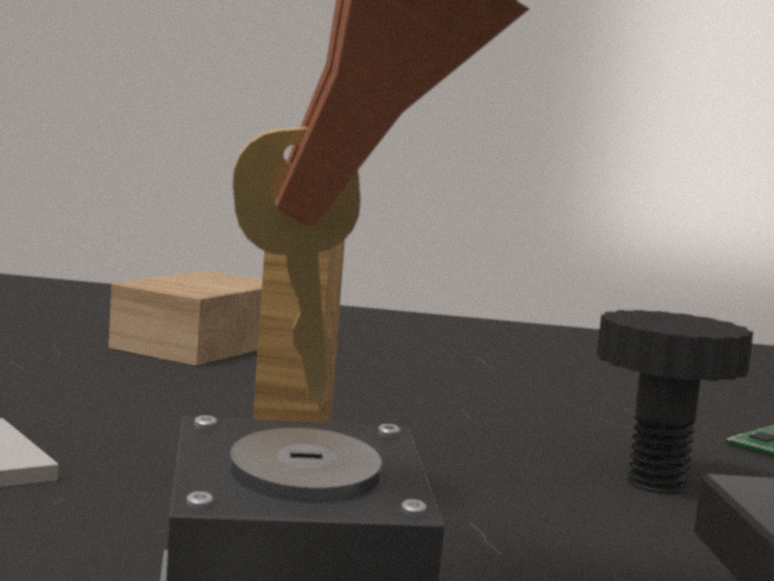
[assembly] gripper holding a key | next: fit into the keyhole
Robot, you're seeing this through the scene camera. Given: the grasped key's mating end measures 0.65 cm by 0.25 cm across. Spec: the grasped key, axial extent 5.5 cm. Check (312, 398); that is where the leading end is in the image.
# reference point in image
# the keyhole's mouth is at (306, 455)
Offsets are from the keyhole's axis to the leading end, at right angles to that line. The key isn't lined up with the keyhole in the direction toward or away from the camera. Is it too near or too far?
Too near
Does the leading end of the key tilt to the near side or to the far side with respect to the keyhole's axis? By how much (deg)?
0°
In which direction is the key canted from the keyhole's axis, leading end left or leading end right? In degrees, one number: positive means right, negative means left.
+9
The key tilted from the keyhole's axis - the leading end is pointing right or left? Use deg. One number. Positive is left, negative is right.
-9
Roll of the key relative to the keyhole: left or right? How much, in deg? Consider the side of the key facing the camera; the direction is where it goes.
0°
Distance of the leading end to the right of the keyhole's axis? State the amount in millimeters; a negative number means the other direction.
+0.3
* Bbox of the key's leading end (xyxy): [307, 395, 317, 400]
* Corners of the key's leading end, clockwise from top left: (307, 396), (317, 395), (317, 399), (308, 400)
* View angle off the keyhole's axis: 67°
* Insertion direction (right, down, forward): [-0.09, 0.96, 0.25]
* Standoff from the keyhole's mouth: 13.9 mm
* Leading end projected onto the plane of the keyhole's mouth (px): (307, 460)
